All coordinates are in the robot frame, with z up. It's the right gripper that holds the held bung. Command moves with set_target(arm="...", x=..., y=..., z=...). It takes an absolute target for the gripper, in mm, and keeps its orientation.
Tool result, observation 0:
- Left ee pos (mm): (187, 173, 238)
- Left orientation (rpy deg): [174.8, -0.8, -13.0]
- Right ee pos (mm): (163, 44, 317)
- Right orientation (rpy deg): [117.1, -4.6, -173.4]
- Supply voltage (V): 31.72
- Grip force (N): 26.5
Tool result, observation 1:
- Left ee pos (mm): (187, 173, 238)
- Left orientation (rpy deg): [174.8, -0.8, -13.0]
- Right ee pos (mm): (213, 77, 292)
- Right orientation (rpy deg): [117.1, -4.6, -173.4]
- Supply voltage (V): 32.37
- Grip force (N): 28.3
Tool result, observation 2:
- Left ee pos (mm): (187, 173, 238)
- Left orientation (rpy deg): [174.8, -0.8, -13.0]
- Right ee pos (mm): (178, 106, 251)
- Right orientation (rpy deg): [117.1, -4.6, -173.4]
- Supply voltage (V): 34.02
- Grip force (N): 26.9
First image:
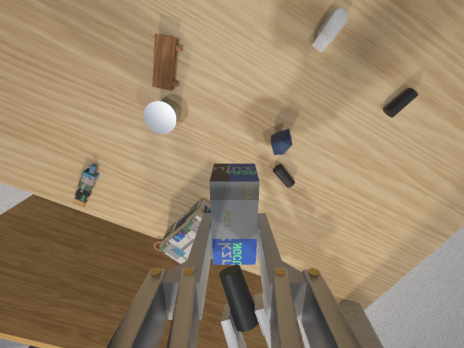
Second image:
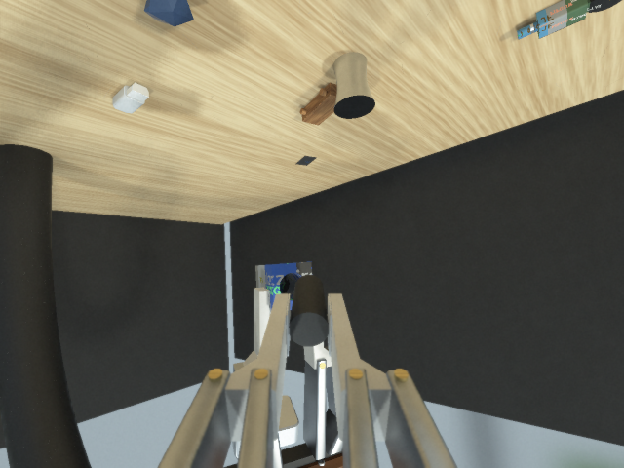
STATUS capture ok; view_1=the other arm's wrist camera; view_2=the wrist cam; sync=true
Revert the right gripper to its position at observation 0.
set_target(arm="right", x=163, y=44, z=317)
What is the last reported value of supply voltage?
34.02 V
